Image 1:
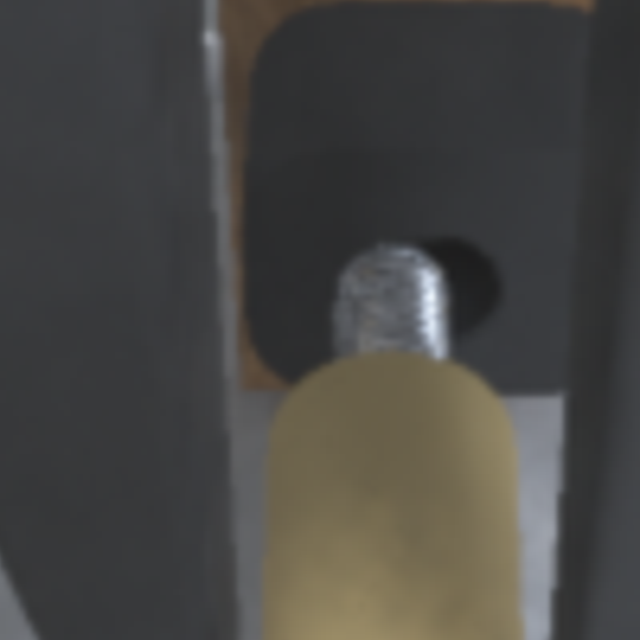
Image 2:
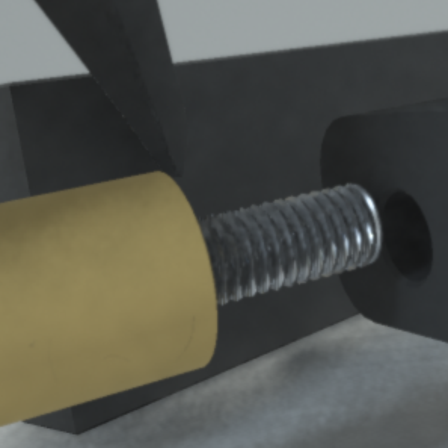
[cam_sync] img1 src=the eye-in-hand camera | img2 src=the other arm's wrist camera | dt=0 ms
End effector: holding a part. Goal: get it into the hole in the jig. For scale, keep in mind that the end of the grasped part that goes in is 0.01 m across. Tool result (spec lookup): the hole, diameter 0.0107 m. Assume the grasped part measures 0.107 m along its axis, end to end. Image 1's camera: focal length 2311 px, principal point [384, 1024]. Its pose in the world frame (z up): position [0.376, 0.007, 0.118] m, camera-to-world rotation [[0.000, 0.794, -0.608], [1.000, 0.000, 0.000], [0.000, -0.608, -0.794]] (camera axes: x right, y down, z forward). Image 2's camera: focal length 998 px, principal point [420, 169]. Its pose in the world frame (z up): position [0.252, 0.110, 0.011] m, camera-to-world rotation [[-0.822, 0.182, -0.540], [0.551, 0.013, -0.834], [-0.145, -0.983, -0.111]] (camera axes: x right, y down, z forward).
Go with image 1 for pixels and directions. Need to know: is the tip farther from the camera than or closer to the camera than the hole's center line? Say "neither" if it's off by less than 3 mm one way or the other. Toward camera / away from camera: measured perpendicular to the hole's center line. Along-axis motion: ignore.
neither

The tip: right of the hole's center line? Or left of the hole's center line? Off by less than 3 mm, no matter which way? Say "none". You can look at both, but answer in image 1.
Left

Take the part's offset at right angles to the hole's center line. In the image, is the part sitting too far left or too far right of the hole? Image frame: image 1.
Left
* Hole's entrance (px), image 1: [440, 293]
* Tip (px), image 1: [391, 291]
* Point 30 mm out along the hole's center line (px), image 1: [446, 507]
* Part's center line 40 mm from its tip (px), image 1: [392, 590]
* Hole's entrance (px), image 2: [403, 237]
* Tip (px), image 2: [362, 223]
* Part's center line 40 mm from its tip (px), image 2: [8, 311]
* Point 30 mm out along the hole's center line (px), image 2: [153, 304]
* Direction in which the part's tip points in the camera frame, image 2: [0.82, -0.18, 0.54]
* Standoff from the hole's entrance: 2.5 mm
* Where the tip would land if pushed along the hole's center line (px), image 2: [380, 219]
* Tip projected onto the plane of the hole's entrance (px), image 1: [391, 274]

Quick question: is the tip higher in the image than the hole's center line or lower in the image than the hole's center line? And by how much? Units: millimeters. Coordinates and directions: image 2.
Higher, 2.8 mm

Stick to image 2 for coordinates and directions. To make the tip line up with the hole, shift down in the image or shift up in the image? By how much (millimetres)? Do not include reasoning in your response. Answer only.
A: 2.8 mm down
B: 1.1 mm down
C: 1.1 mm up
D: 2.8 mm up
A

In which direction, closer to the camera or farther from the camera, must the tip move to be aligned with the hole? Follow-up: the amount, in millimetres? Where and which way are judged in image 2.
Closer, 4.1 mm

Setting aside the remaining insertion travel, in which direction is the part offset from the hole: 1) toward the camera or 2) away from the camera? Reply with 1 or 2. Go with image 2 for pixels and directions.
2
